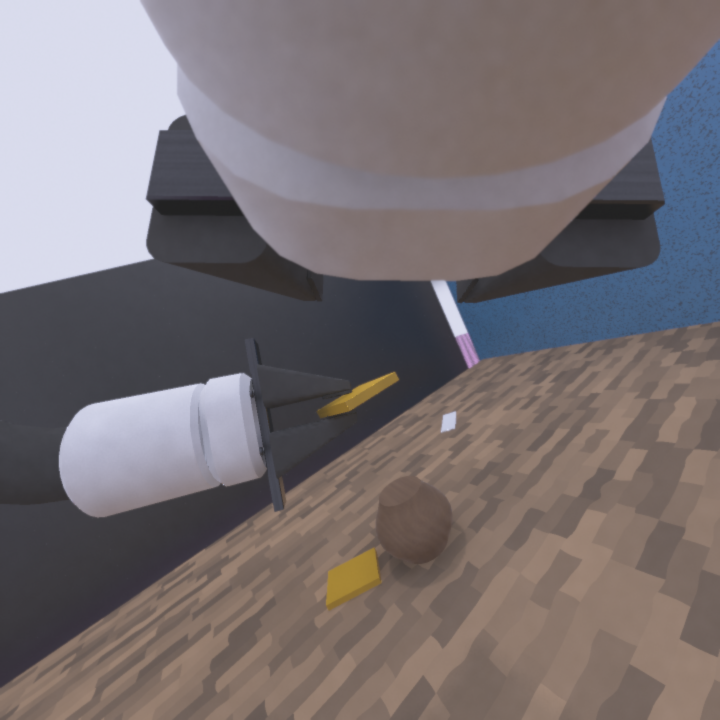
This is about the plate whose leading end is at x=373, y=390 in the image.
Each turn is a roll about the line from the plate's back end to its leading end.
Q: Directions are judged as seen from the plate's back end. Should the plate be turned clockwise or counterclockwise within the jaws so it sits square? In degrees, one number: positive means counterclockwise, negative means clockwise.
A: 17.2
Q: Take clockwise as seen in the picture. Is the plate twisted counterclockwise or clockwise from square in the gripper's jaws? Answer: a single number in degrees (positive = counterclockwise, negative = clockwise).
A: 17.2
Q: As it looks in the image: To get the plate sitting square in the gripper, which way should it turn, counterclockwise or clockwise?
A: Clockwise
